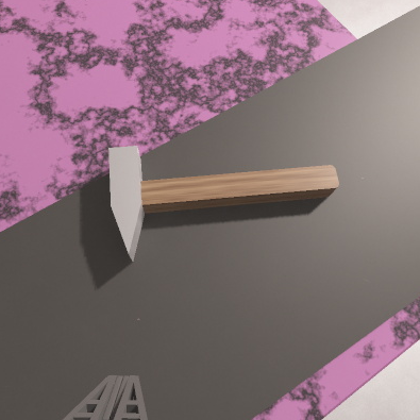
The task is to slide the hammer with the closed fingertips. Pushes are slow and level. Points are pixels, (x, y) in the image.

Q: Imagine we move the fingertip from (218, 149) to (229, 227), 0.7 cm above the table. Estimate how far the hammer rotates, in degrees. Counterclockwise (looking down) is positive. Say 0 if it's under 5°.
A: -36
